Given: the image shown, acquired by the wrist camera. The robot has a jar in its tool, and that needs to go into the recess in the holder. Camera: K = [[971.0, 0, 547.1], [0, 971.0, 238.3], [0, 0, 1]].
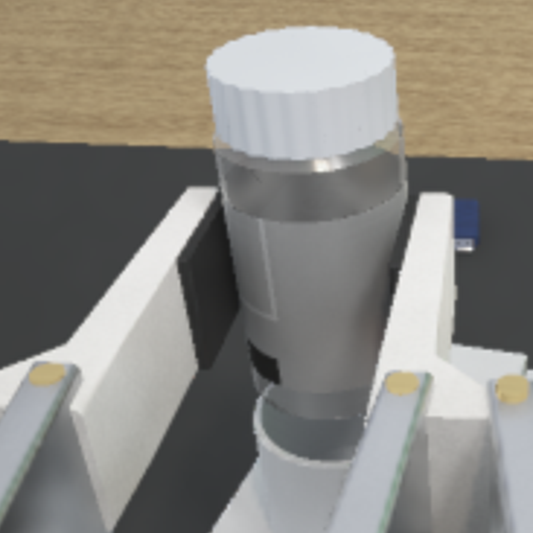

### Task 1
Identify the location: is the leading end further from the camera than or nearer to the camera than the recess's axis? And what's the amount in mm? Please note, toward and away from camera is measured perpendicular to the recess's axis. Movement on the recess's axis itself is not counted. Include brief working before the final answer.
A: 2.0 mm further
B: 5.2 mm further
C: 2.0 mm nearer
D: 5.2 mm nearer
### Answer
Leading end at (337, 372), recess at (343, 404)
Gap along the axis ≈ 10.5 mm
Pushed straight in, it lands at (341, 410)
Its miss has a component of 6.1 px nearer to the camera
Scale that way ≈ 3.0 px/mm
Offset = 6.1 / 3.0 = 2.0 mm
So: C
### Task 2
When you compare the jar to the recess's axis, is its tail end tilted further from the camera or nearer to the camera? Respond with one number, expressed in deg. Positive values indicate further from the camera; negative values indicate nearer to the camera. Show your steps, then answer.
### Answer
Leading end at (337, 372)
50 mm back along its center line: (313, 160)
If it were straight, that would be at (313, 160)
The difference has a component of 0.0 px further from the camera
At about 2.39 px/mm, that's 0.0 / 2.39 = 0.0 mm
Its tail end leans asin(0.0 / 50) = 0° that way
So: 0
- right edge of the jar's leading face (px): (407, 363)
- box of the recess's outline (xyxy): [260, 354, 424, 461]
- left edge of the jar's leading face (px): (264, 382)
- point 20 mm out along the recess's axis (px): (335, 330)
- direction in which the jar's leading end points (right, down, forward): [-0.02, 0.86, 0.52]
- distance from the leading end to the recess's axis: 2.1 mm
